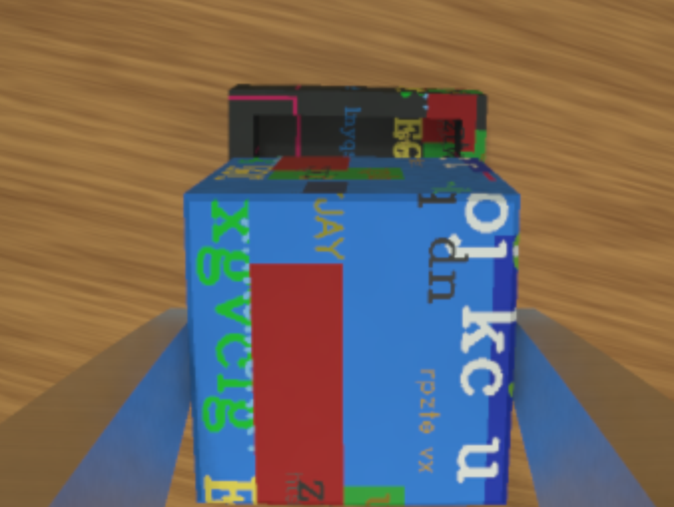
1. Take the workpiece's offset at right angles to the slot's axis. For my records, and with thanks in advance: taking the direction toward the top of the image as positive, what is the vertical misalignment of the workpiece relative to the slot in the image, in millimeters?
-2.4 mm

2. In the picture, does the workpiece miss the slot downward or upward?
It misses downward in the picture.

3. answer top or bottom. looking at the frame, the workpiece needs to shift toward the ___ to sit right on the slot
top

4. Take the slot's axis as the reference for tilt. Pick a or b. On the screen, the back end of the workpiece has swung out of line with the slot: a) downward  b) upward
b
